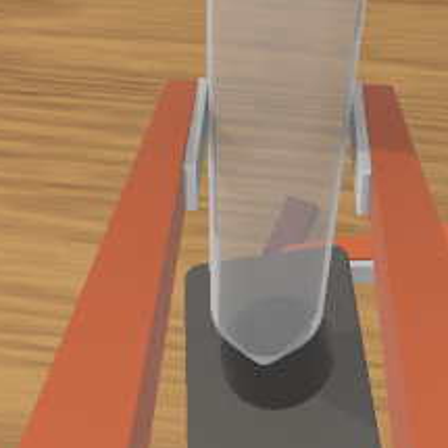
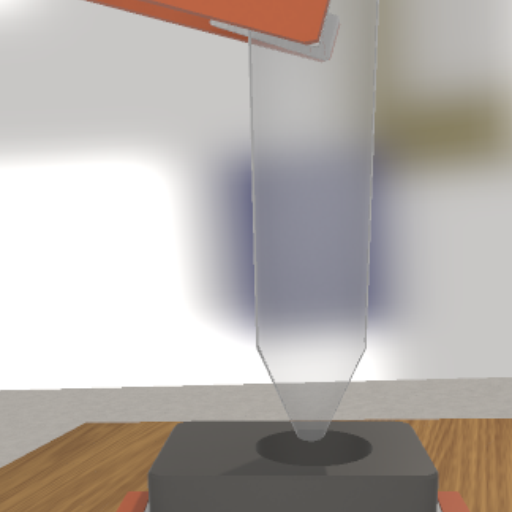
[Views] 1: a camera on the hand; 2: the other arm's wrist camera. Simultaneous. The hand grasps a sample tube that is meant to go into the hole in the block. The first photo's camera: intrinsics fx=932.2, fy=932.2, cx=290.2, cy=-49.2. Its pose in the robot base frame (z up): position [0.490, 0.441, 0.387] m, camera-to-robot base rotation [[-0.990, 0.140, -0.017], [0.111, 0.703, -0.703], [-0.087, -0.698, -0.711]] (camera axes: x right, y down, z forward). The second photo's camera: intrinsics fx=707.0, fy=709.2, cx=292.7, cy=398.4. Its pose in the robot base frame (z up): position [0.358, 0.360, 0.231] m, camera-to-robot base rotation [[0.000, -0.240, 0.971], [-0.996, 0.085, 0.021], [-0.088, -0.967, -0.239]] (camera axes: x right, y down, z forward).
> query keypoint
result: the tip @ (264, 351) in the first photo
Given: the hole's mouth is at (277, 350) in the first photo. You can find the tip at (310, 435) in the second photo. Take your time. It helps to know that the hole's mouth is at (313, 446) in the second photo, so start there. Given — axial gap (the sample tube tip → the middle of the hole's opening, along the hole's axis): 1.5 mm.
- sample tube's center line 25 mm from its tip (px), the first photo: (267, 288)
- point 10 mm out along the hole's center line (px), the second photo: (313, 400)
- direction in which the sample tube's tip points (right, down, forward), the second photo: [0.00, 0.93, 0.38]
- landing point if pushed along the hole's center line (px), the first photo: (264, 354)
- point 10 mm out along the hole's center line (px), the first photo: (273, 327)

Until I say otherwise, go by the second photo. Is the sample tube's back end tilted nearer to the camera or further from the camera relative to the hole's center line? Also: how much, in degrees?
8° nearer

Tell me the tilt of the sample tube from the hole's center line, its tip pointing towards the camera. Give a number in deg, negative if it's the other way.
-8

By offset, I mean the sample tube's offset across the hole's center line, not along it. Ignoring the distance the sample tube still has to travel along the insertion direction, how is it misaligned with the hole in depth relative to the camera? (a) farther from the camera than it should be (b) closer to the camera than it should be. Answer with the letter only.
a

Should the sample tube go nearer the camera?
Yes
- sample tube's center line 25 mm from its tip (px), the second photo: (311, 323)
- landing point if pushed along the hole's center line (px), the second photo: (310, 442)

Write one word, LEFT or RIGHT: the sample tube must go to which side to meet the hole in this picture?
RIGHT

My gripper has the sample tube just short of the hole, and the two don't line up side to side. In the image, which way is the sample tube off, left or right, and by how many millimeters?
Left, 1 mm
